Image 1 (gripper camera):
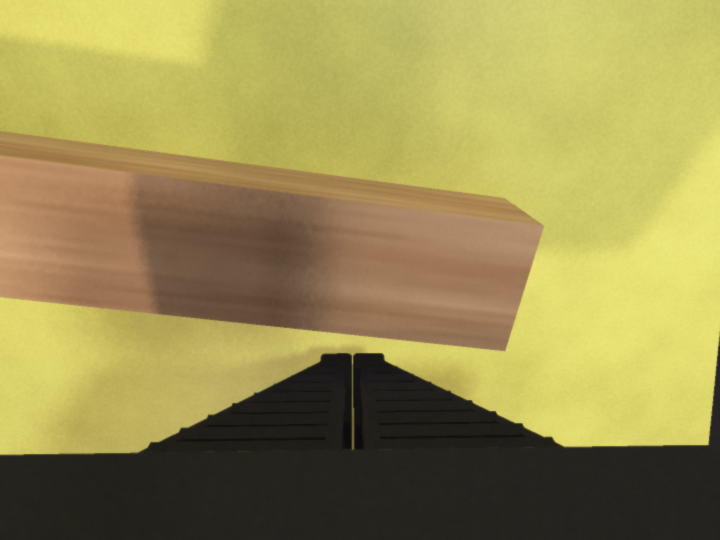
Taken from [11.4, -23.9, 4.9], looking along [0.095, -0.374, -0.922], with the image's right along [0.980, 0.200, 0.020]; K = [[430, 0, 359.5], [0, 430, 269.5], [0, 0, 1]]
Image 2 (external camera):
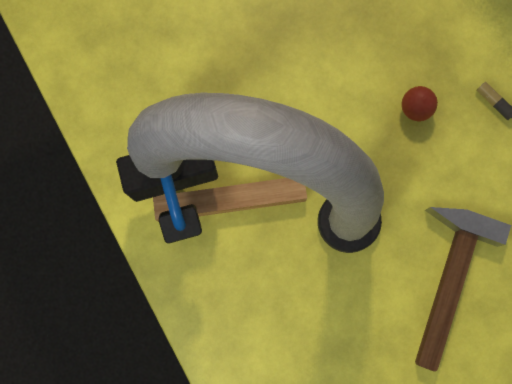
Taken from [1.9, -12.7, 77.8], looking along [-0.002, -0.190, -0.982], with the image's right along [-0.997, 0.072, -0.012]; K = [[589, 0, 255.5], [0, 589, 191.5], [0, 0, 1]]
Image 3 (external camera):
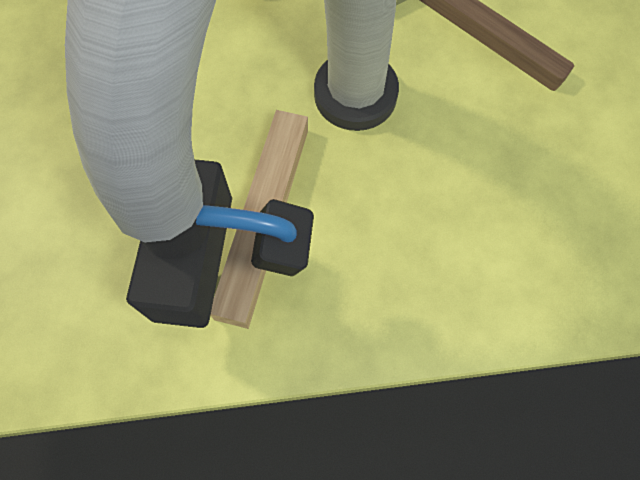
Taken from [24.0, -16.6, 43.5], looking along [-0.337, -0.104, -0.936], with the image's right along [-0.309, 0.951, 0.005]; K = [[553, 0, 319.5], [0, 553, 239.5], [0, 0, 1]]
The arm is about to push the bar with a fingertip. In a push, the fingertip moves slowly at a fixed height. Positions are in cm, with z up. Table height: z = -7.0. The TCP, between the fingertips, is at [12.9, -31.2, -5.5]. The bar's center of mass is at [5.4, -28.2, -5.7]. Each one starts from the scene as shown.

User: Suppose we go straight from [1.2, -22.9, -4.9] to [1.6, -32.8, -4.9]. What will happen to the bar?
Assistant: It slides, and turns counterclockwise by about 35° (seen from above).

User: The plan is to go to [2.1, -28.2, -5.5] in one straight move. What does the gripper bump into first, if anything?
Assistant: The bar

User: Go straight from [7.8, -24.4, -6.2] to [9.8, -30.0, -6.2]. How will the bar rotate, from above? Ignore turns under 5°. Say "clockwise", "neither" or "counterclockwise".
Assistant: clockwise

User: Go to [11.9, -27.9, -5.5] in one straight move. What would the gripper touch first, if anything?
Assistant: The bar

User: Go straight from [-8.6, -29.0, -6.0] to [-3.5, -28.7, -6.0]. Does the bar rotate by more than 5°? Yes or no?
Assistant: No

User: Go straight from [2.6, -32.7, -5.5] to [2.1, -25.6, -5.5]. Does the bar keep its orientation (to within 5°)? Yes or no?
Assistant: No

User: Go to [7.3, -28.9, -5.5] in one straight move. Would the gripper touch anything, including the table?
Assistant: Yes.

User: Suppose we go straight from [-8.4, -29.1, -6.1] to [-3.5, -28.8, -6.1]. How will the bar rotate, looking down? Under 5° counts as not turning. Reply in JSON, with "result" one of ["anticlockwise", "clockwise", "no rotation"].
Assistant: {"result": "no rotation"}

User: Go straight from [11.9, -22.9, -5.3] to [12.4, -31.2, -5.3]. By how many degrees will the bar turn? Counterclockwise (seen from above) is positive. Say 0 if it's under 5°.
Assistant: -27

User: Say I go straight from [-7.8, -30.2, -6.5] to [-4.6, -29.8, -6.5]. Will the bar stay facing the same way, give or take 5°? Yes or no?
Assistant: Yes

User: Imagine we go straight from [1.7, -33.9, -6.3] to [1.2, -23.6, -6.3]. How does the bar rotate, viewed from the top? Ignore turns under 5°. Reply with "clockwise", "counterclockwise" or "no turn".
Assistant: clockwise

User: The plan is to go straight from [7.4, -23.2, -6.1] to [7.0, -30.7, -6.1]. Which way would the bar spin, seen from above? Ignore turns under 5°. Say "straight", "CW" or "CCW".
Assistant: CW
